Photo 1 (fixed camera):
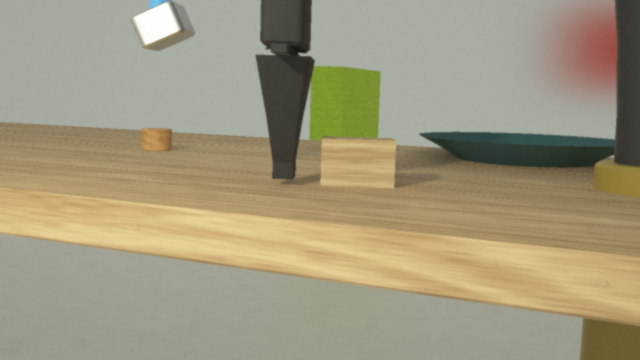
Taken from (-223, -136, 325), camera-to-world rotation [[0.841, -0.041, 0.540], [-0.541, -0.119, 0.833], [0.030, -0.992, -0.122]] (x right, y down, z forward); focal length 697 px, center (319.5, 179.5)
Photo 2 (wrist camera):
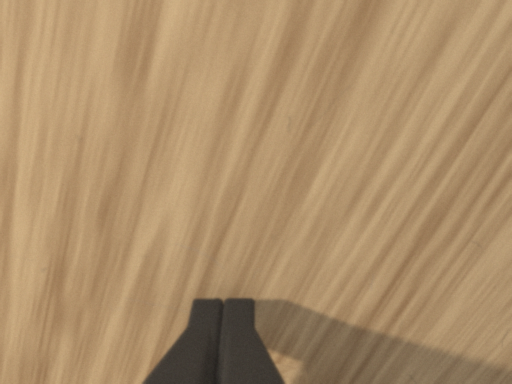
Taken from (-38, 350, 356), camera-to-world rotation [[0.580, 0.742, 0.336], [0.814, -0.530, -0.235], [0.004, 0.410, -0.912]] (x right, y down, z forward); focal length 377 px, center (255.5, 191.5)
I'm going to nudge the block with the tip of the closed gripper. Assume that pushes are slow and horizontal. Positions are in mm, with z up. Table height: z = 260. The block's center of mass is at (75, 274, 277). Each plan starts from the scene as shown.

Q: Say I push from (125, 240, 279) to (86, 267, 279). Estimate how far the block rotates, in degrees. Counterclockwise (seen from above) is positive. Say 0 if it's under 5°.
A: 0

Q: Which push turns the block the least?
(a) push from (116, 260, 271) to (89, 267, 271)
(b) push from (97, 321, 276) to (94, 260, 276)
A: (a)

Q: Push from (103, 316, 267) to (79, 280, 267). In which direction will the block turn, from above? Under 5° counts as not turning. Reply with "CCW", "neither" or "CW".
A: neither

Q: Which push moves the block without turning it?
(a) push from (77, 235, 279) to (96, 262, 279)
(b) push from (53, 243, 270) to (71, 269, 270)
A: (b)

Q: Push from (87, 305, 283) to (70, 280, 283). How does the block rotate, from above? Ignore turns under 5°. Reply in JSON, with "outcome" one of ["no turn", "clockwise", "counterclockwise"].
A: {"outcome": "counterclockwise"}

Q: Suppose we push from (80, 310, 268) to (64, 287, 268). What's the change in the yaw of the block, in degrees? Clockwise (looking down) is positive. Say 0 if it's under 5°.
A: -40
